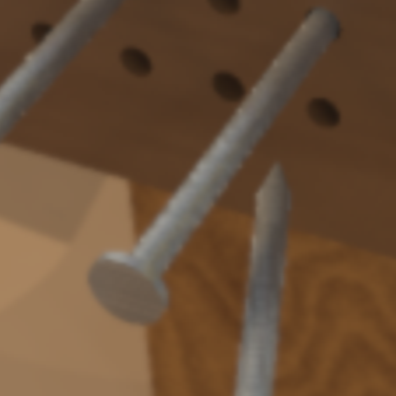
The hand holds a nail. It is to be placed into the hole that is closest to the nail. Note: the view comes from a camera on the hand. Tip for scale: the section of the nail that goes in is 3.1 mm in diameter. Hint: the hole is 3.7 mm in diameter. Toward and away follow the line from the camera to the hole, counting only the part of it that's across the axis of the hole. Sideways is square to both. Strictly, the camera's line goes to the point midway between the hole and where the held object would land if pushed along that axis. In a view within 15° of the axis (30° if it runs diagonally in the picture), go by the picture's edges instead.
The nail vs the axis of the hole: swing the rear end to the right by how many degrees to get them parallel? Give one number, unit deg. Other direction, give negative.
-18.0
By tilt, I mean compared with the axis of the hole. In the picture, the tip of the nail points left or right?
left
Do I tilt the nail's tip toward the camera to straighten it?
Yes.
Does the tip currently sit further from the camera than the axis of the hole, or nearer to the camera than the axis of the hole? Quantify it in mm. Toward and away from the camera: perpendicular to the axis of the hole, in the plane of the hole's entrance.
Nearer, 1.5 mm
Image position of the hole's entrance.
[323, 113]
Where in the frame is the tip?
[277, 164]
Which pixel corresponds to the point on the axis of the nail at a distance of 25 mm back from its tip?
[258, 348]
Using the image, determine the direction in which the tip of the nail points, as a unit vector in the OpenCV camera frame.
[0.04, -0.73, 0.68]
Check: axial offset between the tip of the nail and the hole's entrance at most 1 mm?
No
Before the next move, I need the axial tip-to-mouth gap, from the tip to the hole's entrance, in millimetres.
10.9 mm
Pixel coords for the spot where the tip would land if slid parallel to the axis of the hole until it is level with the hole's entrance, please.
[323, 99]
